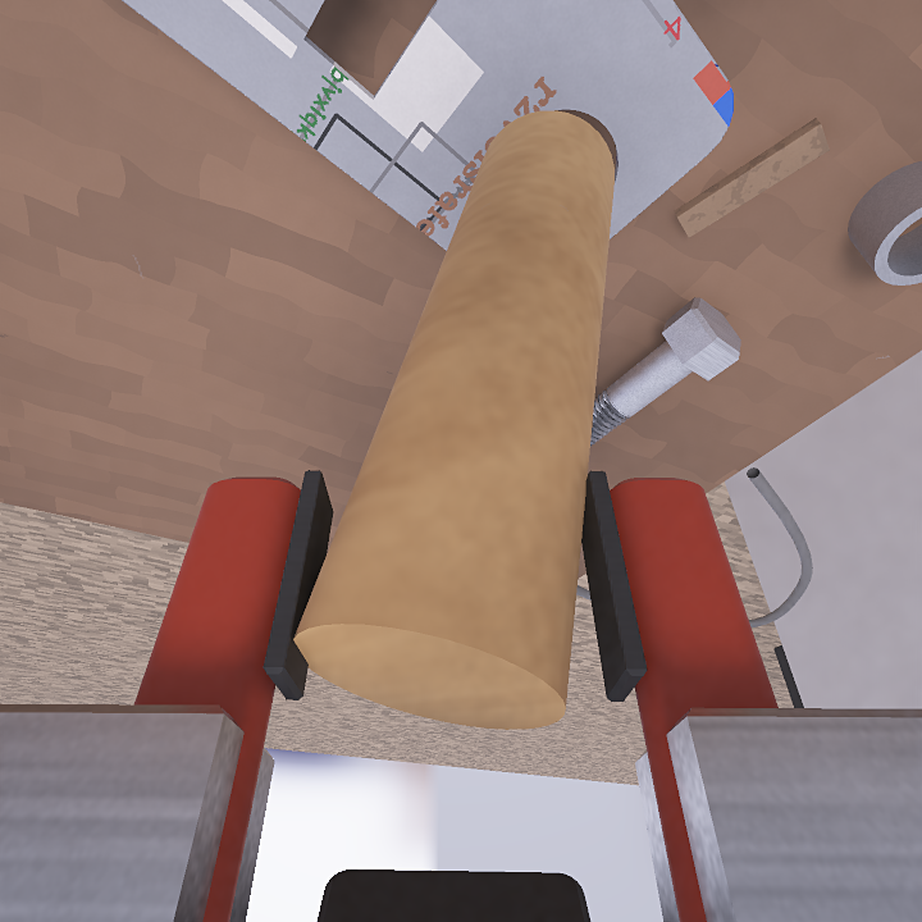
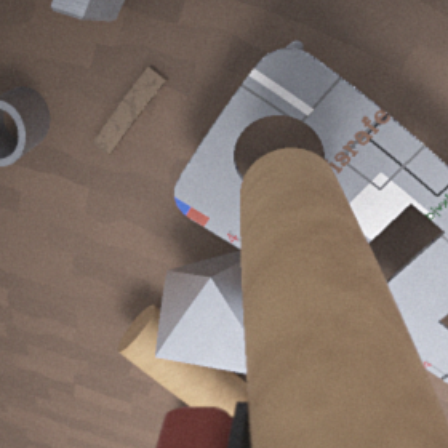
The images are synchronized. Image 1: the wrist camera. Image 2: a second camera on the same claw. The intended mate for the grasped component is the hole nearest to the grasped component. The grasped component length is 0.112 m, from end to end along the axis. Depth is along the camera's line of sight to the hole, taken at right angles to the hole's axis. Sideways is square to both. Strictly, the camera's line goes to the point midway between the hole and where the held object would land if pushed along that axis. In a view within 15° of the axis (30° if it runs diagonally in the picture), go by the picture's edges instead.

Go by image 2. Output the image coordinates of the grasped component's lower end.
(289, 193)
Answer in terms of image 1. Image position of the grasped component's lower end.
(545, 184)
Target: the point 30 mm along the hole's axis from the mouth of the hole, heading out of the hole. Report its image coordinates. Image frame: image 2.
(263, 194)
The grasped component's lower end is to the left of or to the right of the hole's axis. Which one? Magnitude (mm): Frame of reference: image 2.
7.0 mm right
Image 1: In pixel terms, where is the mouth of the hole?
(556, 176)
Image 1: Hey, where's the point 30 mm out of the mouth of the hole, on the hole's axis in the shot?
(570, 242)
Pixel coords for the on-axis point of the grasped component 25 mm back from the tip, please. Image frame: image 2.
(298, 231)
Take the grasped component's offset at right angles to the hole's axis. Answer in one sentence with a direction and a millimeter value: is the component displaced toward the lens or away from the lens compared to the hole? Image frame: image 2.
It is displaced 3.8 mm away from the lens.
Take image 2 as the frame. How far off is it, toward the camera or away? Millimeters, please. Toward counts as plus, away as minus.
-3.8 mm
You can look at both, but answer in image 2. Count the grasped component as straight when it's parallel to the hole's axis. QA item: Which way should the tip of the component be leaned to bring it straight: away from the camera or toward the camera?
The tip should be leaned 5° toward the camera.
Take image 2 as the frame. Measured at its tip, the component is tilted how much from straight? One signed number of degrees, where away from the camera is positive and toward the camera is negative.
+5°
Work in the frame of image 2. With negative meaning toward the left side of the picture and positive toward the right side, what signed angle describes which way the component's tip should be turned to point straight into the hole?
+11°
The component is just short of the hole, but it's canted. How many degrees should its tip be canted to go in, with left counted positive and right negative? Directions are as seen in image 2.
-11°
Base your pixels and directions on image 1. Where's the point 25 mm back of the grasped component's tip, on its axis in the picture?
(530, 245)
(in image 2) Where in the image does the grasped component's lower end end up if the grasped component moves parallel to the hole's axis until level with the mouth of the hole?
(295, 174)
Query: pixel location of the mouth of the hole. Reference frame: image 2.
(278, 157)
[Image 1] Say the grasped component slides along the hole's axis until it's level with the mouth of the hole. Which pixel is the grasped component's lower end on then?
(539, 150)
